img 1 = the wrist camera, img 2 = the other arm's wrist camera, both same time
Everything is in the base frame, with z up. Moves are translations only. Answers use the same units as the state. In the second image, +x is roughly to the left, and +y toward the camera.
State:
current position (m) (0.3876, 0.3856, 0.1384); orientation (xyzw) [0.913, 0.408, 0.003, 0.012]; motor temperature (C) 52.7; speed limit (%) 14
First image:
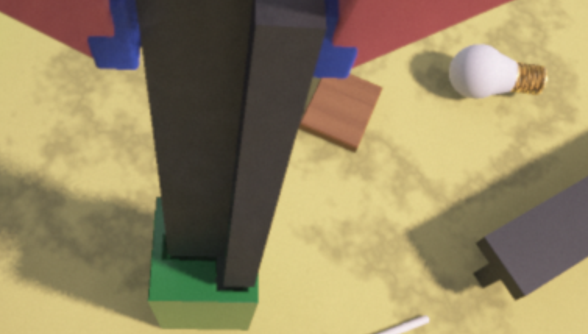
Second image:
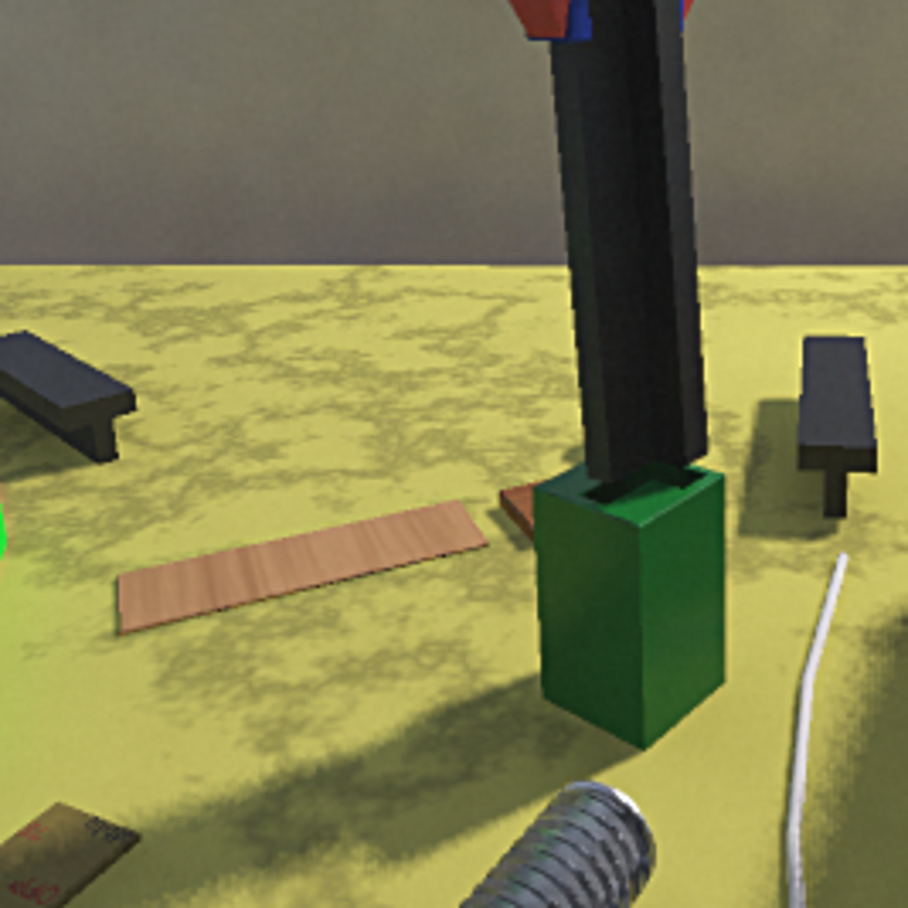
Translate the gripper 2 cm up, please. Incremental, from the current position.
(0.0000, 0.0000, 0.0200)
